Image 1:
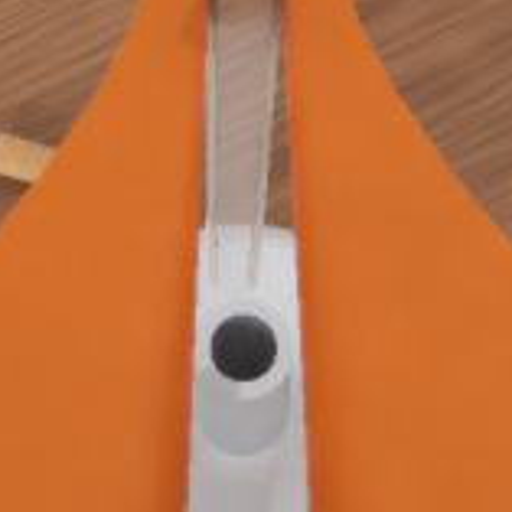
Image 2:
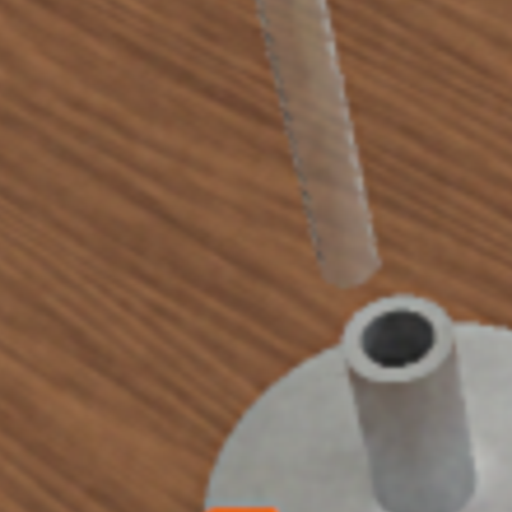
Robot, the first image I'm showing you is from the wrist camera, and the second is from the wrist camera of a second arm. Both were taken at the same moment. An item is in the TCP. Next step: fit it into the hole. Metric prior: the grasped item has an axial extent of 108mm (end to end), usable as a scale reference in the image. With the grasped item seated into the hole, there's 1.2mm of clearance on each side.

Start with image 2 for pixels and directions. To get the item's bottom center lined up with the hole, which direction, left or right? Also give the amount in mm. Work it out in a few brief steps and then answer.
Bottom at x=349, y=265, hole at x=397, y=338
Gap along the axis ≈ 18.0 mm
Pushed straight in, it lands at x=368, y=359
Its miss has a component of 32.7 px left
Scale that way ≈ 7.86 px/mm
Offset = 32.7 / 7.86 = 4.2 mm
So: Right, 4.2 mm
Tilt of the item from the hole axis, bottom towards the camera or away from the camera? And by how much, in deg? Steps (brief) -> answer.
Bottom at x=349, y=265
30 mm back along its center line: x=308, y=81
If it were straight, that would be at x=311, y=83
The difference has a component of 2.9 px away from the camera
At about 6.16 px/mm, that's 2.9 / 6.16 = 0.5 mm
Its upper end leans asin(0.5 / 30) = 1° that way, so its bottom points towards the camera
So: Towards, 1°
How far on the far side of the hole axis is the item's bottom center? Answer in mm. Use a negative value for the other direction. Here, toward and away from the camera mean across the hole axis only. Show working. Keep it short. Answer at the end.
Image 2: bottom at x=349, y=265, hole at x=397, y=338
Image 1: bottom at x=232, y=272, hole at x=243, y=347
Let g be the gap along the axis, d the offset away from image 2's camera, and s the offset to the right in image 2
s ≈ -4.2 mm
In image 2 it looks 9.8 mm out along the axis: 0.65 g + 0.76 d + 0.01 s = 9.8
In image 1 it looks -1.6 mm across the axis (right is positive): 0.98 d - 0.18 s = -1.6
Solving: g = 18.0 mm, d = -2.4 mm
So: -2.4
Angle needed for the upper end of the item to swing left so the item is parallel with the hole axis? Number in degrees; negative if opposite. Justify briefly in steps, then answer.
Bottom at x=349, y=265
30 mm back along its center line: x=308, y=81
If it were straight, that would be at x=311, y=83
The difference has a component of 2.3 px left
At about 9.11 px/mm, that's 2.3 / 9.11 = 0.3 mm
Its upper end leans asin(0.3 / 30) = 1° that way, so its bottom points right
So: -1
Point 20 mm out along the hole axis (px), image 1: x=244, y=300
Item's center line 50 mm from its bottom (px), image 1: x=240, y=111
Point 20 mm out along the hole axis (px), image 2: x=377, y=232
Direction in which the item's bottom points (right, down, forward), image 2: [0.11, 0.66, 0.75]
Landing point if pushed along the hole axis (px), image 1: x=232, y=315
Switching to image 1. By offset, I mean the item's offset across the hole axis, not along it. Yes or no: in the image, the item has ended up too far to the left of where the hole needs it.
Yes
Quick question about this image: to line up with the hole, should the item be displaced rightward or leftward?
It should be displaced rightward.
